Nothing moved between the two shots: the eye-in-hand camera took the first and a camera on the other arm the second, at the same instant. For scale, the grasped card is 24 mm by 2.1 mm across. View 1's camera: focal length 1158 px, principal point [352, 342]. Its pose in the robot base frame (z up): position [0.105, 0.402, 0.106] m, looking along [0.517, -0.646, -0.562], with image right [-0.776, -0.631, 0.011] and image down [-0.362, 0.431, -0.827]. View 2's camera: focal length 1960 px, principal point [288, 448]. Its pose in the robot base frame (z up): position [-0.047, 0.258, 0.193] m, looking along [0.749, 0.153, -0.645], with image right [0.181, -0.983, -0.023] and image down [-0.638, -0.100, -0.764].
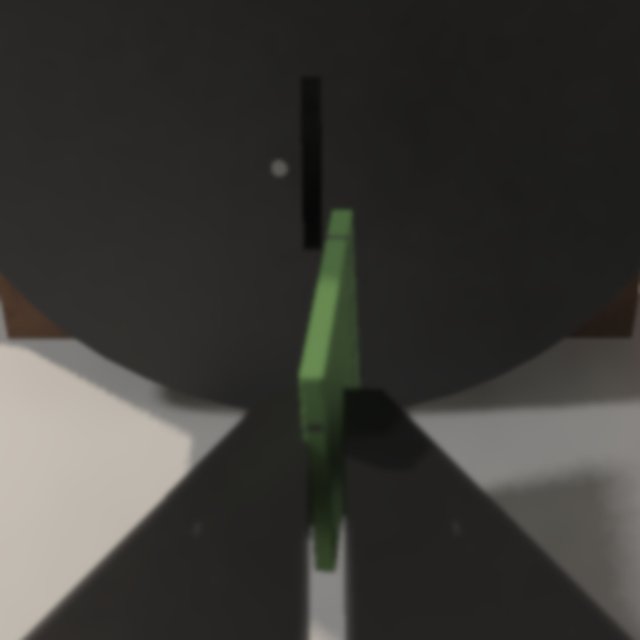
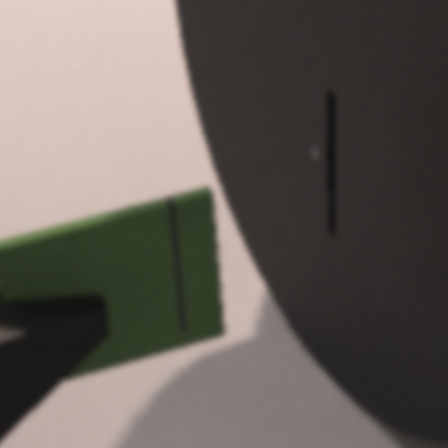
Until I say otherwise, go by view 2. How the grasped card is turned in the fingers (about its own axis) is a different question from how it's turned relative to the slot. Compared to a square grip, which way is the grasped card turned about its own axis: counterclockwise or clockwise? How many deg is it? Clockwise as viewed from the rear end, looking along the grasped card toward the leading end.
Counterclockwise, 3°
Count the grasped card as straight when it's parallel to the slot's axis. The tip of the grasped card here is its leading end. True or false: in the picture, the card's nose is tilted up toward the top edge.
False
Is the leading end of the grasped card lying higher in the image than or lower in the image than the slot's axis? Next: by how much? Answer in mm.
Lower, 8 mm
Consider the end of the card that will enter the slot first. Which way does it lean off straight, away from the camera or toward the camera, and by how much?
Toward the camera, 5°
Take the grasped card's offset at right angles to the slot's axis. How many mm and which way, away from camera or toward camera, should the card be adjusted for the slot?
1 mm toward the camera.
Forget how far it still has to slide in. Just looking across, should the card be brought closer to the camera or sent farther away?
closer
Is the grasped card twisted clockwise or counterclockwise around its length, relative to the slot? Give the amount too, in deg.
Counterclockwise, 3°
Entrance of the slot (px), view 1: [311, 167]
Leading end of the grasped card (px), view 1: [347, 300]
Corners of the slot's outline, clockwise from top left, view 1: [300, 76], [321, 76], [322, 250], [302, 250]
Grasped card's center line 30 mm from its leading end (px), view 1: [320, 468]
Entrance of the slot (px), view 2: [331, 165]
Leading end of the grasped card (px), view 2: [217, 262]
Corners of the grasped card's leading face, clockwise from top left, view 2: [209, 185], [214, 192], [226, 335], [220, 328]
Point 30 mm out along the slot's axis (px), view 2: [147, 226]
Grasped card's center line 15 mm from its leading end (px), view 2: [119, 289]
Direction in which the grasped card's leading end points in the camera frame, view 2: [0.91, -0.28, 0.30]
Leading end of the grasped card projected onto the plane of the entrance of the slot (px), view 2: [346, 218]
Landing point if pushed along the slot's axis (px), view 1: [344, 214]
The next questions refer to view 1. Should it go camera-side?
Yes.
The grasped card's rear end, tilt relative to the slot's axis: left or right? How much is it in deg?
Left, 6°
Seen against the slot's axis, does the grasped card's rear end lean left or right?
Left
